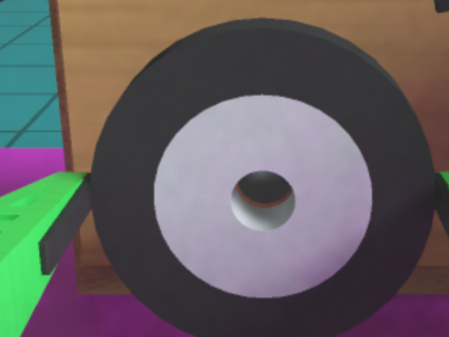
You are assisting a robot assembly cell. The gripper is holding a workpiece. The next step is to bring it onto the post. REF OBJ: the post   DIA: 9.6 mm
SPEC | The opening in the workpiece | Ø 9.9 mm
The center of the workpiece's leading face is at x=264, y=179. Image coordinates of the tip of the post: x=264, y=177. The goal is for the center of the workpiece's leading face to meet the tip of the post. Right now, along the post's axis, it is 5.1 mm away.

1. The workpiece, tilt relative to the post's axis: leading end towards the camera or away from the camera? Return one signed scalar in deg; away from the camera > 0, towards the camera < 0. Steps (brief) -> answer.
If it were straight, the workpiece would be seen about 21° from end-on
It's seen about 21° from end-on
Its back end leans 21 - 21 = 0°
Final answer: 0
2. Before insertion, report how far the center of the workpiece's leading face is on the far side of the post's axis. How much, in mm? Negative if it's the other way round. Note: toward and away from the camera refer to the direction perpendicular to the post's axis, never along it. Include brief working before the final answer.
Leading end at x=264, y=179, post at x=264, y=177
Gap along the axis ≈ 5.1 mm
Pushed straight on, it lands at x=265, y=168
Its miss has a component of 8.3 px towards the camera
Scale that way ≈ 5.6 px/mm
Offset = 8.3 / 5.6 = 1.5 mm
Final answer: -1.5
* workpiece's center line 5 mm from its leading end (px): x=263, y=190
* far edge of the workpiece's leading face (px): x=254, y=321
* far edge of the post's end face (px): x=263, y=203
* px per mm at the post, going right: 5.9
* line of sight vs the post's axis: 20°
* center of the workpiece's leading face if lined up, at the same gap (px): x=264, y=188
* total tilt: 0°
